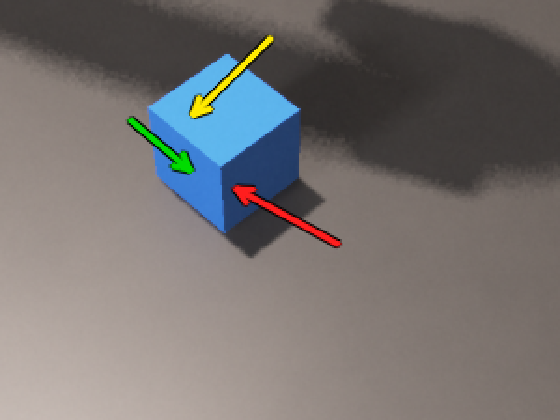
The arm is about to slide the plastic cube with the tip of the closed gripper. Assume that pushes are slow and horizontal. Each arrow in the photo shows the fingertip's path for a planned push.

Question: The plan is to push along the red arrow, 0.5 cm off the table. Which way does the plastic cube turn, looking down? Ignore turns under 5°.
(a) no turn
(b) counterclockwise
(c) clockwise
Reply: c

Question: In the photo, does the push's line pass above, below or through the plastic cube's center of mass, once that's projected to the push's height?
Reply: Below it

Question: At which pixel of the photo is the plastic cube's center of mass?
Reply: (225, 143)

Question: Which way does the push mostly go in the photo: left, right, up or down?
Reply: left
